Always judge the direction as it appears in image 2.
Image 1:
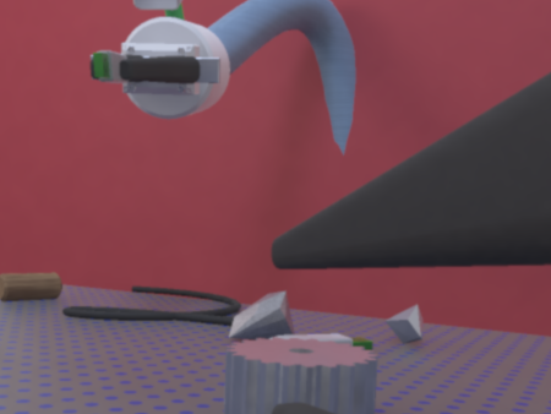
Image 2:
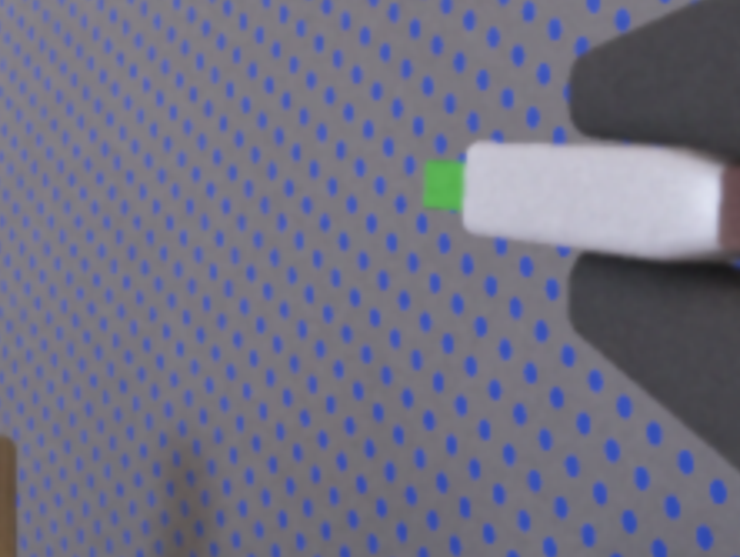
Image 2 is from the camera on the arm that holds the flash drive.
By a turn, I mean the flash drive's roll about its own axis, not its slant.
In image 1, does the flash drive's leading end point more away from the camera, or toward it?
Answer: toward
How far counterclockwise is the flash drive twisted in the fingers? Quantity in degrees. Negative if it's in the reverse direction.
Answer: -4
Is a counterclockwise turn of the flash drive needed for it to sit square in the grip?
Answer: yes
